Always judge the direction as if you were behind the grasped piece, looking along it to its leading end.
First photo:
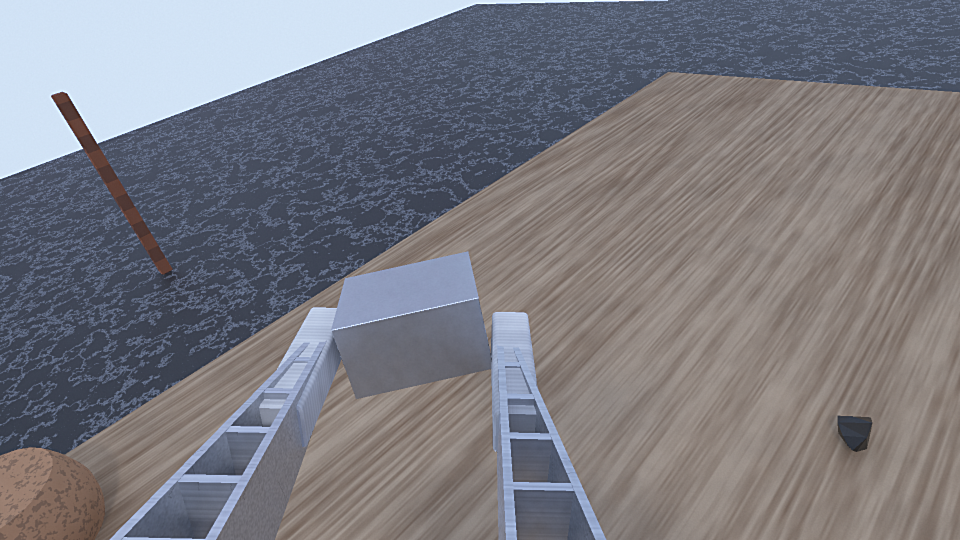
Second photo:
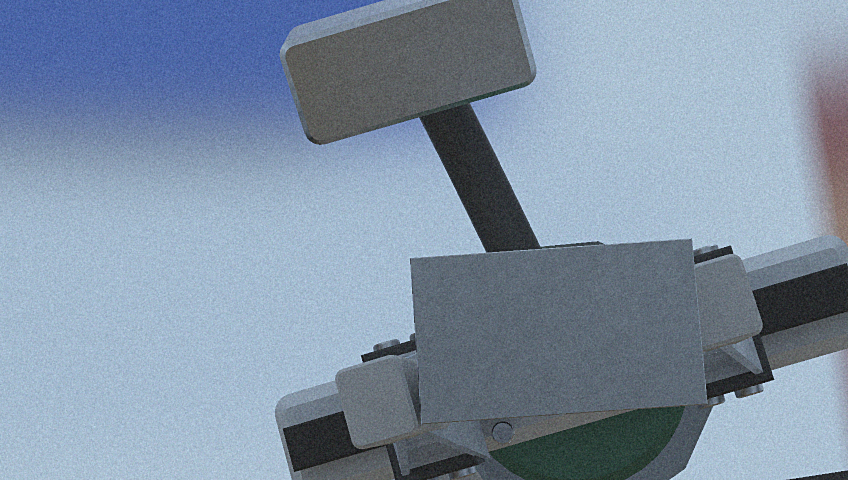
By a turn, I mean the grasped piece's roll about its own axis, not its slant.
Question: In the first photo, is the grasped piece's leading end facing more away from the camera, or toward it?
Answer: away

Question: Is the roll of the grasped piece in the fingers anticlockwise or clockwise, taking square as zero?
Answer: anticlockwise

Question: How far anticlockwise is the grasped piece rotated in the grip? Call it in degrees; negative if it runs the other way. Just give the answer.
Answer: 12
